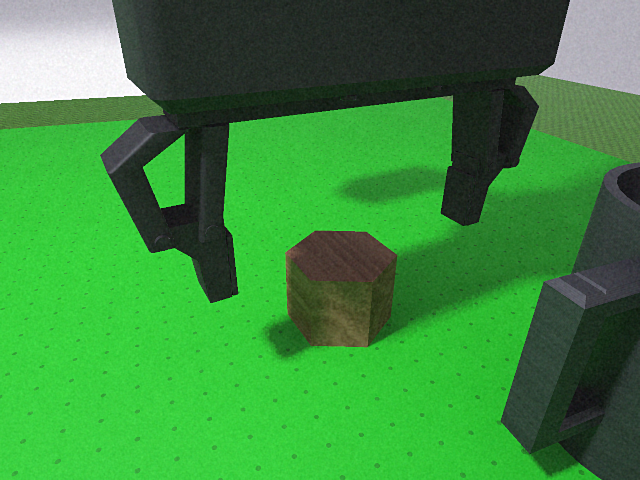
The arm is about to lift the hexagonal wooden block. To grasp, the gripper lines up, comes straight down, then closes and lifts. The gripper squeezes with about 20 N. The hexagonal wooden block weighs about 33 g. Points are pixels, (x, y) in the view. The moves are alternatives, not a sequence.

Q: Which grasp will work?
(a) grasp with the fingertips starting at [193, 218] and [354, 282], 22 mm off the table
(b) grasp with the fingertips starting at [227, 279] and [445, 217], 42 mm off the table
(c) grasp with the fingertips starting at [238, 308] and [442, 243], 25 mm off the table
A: (c)

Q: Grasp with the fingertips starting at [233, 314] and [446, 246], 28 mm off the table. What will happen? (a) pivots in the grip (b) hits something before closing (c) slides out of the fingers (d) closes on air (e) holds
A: e

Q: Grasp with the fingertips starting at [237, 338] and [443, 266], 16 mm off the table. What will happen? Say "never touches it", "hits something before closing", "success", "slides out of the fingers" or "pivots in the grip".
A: success

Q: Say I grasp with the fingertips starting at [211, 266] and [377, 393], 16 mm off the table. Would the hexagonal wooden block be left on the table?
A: Yes.

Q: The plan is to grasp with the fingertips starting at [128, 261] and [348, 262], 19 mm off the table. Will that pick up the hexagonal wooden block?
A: No

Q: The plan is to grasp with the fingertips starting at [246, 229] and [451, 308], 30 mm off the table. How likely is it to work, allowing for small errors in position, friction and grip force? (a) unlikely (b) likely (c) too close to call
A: b

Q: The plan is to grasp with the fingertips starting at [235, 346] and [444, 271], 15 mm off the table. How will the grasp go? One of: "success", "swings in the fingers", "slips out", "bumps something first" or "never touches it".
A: success

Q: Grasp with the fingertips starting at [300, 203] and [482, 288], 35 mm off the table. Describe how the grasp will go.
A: A finger hits the mug on the way in.
